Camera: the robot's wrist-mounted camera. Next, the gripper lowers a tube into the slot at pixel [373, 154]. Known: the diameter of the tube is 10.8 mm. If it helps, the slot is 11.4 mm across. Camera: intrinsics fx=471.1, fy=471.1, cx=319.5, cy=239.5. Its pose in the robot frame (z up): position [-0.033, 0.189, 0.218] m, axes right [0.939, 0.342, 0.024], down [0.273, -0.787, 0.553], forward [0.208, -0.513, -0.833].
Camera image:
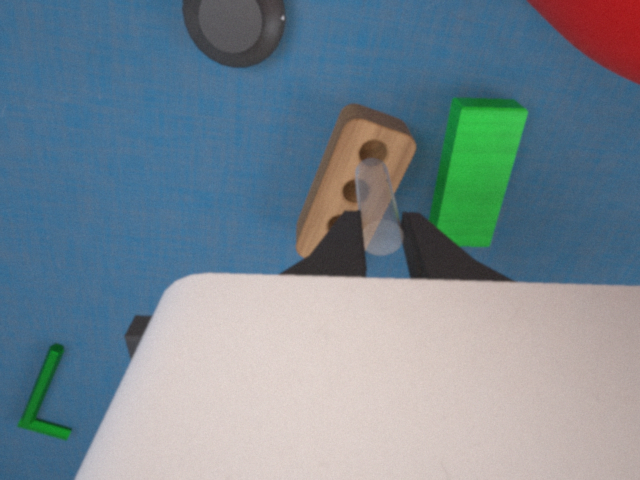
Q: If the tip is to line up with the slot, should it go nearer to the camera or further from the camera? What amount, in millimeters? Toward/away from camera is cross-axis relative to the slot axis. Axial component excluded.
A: further, 11 mm
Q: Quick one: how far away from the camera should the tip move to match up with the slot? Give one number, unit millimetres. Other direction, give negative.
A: 11
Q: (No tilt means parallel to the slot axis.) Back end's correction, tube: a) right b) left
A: a
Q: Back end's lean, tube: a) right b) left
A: b
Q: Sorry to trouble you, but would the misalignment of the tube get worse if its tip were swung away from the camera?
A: Yes
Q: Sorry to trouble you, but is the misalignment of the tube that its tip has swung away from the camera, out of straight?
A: Yes
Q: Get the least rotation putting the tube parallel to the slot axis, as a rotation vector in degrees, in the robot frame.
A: [0, 3, 0]
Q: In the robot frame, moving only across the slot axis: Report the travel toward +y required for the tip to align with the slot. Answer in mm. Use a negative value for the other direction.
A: -7
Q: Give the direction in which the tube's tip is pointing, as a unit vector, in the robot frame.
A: [0.05, 0.00, -1.00]
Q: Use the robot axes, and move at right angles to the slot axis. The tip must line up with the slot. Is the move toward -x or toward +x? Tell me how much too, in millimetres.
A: +x, 9 mm
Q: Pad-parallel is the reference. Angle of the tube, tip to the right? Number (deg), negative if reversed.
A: 0
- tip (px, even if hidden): (371, 172)
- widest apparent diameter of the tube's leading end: 30 px
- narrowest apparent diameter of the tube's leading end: 27 px
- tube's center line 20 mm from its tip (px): (376, 200)
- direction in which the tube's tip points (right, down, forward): [0.02, -0.54, 0.84]
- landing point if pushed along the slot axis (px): (360, 131)
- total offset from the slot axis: 11 mm
